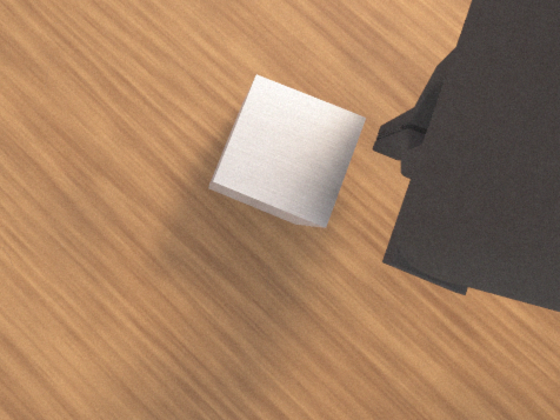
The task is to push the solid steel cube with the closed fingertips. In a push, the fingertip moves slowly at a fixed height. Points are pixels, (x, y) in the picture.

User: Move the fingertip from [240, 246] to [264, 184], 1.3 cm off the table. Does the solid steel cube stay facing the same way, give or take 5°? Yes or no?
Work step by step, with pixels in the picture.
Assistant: In the picture, it goes mostly up.
The center of mass is at [277, 157]. Projected to the push's height, it's at [273, 159].
The push's line passes through the center of mass.
Pushing up, through the center of mass, slides it with almost no turn.
Answer: Yes
